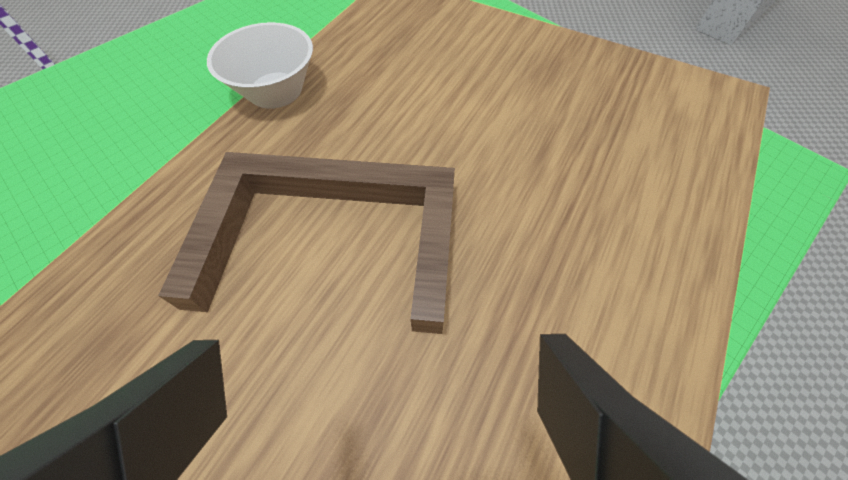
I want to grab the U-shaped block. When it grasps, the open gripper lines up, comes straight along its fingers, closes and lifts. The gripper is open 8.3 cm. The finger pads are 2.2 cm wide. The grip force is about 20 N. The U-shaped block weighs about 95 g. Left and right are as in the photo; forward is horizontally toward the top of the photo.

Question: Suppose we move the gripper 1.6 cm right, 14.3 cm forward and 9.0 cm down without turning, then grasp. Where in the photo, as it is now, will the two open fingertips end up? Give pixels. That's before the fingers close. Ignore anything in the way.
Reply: (368, 176) and (496, 174)

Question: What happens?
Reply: The fingers miss it, and close on air.
